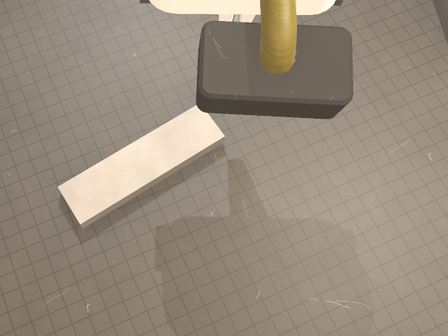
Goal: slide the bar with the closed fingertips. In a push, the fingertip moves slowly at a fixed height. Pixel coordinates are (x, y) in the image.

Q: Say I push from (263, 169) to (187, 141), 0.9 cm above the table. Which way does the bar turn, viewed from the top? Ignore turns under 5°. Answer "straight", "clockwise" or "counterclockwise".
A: counterclockwise

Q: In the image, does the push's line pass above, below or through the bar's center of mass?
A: Above it
